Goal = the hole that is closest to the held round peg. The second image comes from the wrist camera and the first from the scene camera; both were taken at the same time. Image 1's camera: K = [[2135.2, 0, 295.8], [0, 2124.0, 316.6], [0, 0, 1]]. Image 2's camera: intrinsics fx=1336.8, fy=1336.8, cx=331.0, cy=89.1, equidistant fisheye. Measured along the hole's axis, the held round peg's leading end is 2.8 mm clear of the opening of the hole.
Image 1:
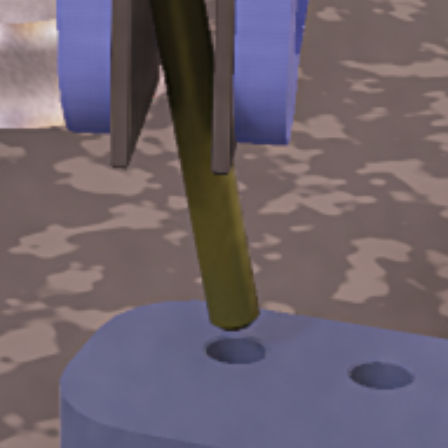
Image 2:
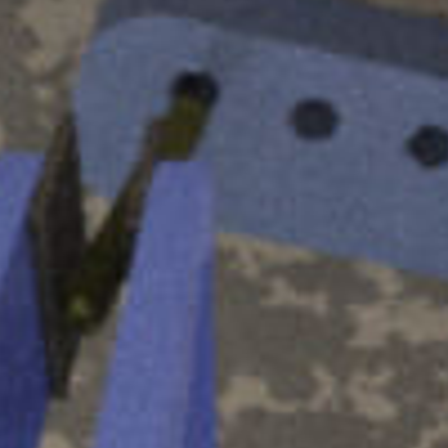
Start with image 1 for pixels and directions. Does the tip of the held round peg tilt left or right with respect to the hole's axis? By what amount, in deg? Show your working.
Tip at (236, 324)
30 mm back along its center line: (181, 21)
If it were straight, that would be at (247, 19)
The difference has a component of 66.8 px left
At about 11.36 px/mm, that's 66.8 / 11.36 = 5.9 mm
Its rear end leans asin(5.9 / 30) = 11° that way, so its tip points right
=> 11 degrees right

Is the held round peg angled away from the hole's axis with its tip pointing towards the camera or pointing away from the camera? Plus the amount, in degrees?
1 degree towards
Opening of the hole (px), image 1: (236, 348)
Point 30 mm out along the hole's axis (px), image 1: (248, 48)
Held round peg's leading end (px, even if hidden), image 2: (191, 110)
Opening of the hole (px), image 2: (195, 93)
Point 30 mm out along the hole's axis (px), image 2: (163, 263)
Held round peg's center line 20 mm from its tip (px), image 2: (133, 215)
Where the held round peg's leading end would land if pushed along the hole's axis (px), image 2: (194, 97)
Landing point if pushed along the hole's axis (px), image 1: (235, 350)
